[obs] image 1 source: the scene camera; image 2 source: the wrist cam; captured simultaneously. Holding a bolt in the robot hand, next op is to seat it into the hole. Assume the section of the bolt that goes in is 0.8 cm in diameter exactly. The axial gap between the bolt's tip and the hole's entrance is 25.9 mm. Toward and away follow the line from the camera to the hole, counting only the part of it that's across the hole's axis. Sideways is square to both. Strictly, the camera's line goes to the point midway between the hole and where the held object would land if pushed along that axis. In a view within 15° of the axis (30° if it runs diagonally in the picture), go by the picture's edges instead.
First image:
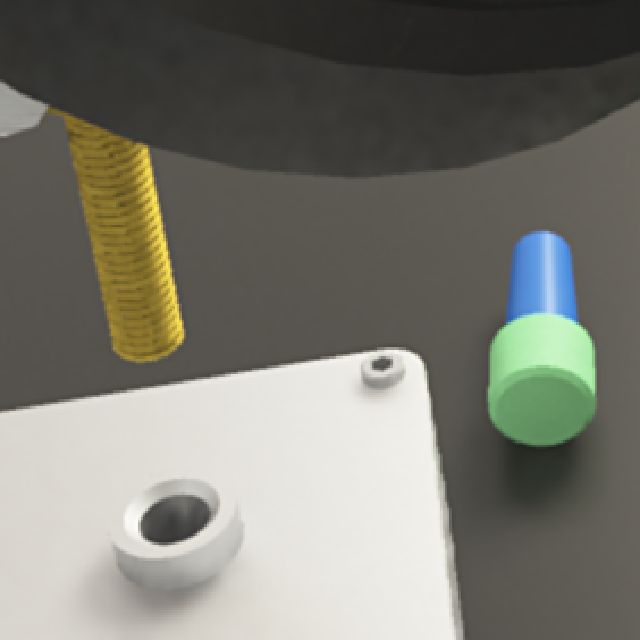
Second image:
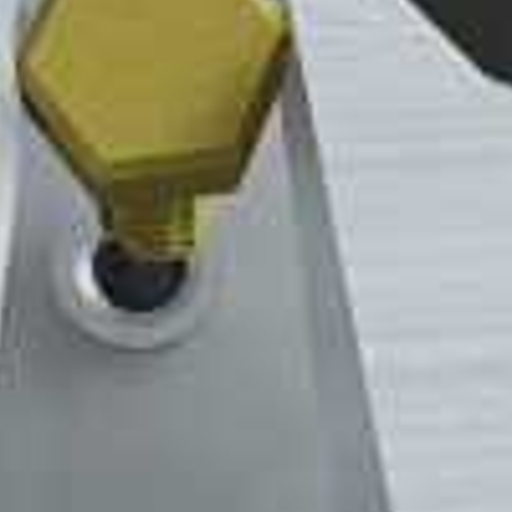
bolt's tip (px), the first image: (149, 341)
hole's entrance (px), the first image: (172, 511)
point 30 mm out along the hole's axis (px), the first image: (121, 321)
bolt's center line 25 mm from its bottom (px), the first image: (111, 162)
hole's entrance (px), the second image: (138, 265)
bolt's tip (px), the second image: (153, 214)
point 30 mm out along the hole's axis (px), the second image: (118, 200)
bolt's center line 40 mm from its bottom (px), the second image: (153, 62)
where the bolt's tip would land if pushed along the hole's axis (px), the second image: (165, 267)
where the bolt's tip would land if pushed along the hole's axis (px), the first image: (191, 504)
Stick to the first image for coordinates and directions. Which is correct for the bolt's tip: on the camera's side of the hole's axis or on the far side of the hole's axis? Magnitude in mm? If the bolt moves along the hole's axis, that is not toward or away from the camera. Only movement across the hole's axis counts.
0 mm
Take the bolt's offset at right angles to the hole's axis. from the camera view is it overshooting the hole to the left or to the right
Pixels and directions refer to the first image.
to the right
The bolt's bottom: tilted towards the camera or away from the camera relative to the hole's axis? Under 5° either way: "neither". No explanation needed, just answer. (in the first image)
neither
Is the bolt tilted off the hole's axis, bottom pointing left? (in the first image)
yes
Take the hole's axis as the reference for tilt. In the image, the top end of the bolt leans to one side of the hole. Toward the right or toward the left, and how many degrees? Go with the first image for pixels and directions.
Toward the right, 2°
